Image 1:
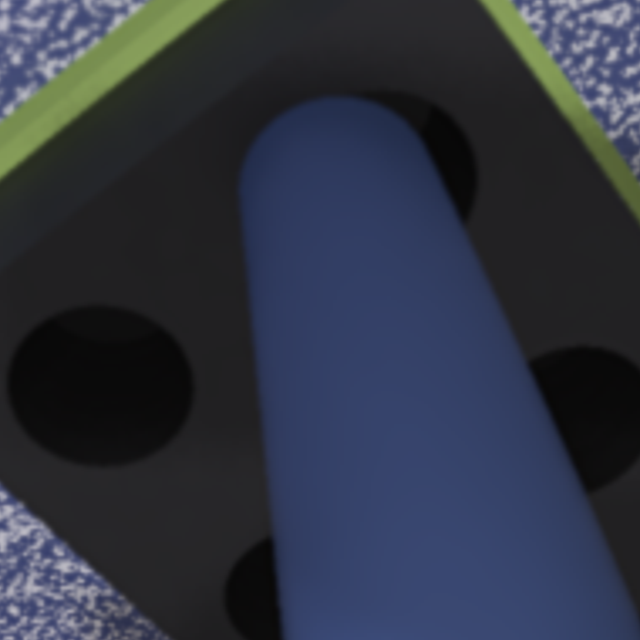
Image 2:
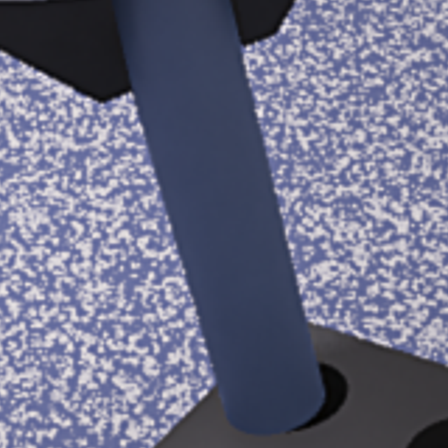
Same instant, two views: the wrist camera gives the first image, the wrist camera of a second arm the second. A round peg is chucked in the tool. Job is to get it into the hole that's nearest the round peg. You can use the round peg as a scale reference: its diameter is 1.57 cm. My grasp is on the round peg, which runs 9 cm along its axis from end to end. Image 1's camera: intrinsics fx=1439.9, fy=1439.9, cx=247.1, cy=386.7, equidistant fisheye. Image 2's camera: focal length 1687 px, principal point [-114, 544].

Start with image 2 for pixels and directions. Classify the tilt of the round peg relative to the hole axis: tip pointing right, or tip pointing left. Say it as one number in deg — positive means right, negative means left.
0
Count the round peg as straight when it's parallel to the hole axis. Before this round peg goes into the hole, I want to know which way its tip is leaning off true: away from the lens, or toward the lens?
Toward the lens
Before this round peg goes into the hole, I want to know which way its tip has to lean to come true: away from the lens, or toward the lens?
Away from the lens
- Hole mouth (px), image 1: [379, 185]
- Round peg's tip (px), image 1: [337, 190]
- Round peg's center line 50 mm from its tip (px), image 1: [433, 546]
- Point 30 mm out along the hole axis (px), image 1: [438, 369]
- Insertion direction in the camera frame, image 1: [-0.04, -0.51, 0.86]
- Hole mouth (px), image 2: [295, 395]
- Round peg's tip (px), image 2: [274, 401]
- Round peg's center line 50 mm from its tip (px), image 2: [203, 135]
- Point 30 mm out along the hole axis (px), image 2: [259, 248]
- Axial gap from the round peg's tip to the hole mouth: 0 mm
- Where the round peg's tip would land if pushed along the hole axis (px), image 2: [274, 403]
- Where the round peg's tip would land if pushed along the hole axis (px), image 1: [336, 188]
